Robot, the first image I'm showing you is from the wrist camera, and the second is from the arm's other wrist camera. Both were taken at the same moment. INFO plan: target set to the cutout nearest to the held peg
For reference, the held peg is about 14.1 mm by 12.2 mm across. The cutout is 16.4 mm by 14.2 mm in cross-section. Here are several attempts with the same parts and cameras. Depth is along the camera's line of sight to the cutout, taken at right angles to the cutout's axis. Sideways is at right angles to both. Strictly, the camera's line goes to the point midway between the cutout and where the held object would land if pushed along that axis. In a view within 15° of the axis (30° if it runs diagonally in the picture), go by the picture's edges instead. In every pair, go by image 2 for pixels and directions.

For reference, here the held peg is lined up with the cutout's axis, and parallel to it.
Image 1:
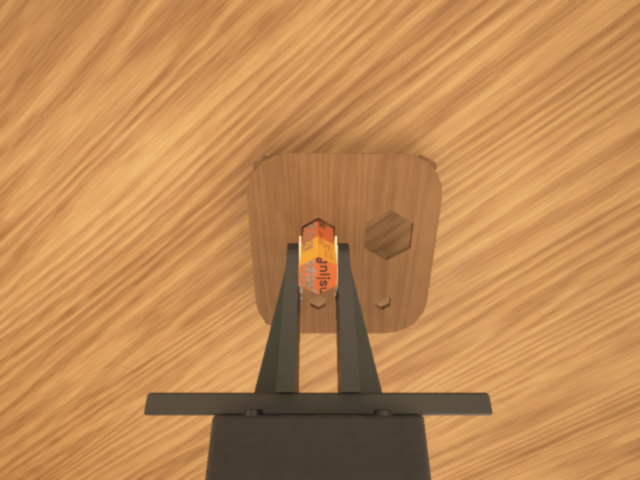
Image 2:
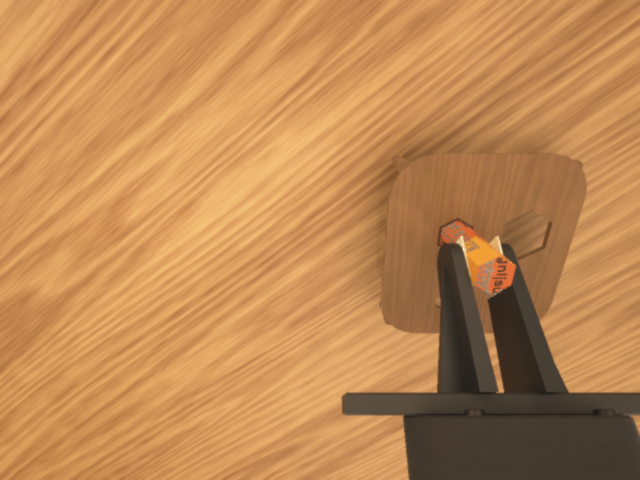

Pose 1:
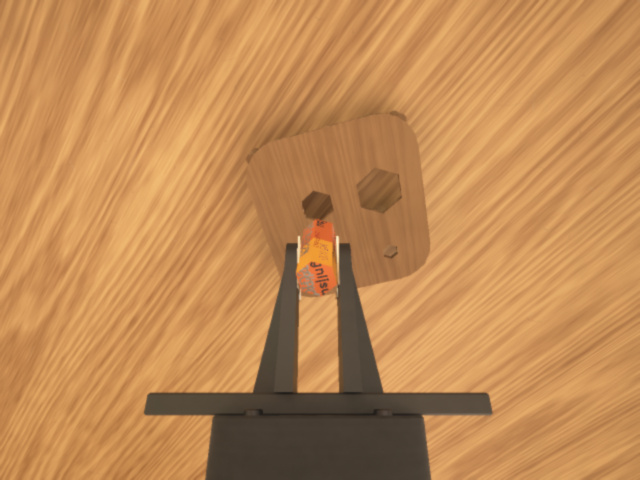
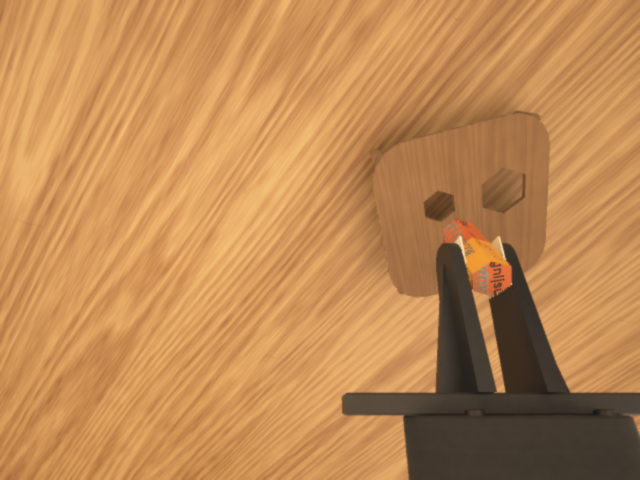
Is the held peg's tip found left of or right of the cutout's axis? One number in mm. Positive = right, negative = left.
0.9
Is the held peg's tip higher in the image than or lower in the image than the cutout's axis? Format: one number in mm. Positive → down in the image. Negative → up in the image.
3.9
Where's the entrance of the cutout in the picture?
(439, 206)
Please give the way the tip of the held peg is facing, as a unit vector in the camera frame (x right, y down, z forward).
[0.04, -0.46, 0.89]
